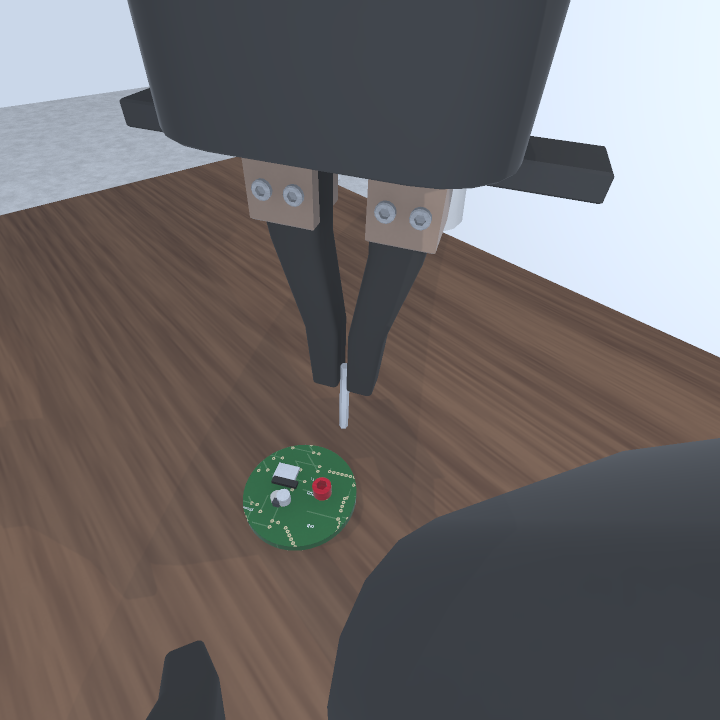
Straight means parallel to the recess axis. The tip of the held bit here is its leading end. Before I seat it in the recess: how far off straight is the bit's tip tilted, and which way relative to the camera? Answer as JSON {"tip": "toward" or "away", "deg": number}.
{"tip": "away", "deg": 2}
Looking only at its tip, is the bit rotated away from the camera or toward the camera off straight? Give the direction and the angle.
Away from the camera, 2°
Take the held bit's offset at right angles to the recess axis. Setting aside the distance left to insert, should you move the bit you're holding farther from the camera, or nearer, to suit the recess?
Nearer
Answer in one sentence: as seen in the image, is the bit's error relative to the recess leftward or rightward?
Its error is rightward.
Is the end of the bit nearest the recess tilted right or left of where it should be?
left
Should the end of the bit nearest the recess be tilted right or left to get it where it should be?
right
